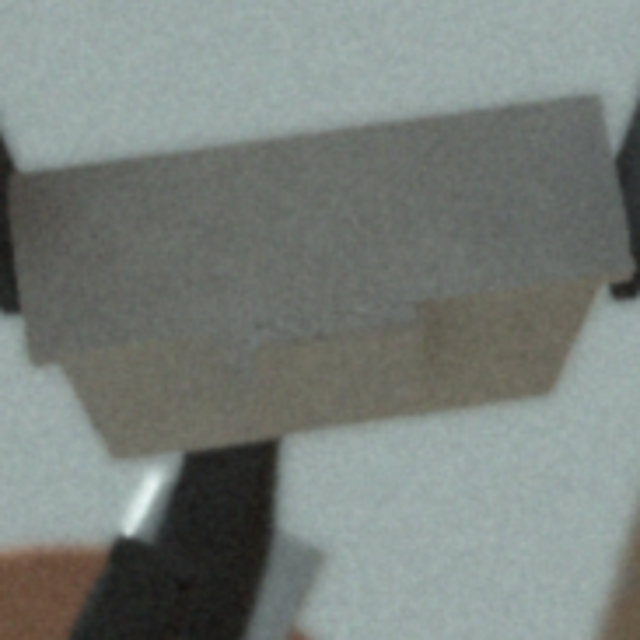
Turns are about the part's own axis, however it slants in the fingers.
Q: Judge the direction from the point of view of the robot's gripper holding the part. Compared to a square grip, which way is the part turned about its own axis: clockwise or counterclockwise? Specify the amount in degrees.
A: 7° counterclockwise
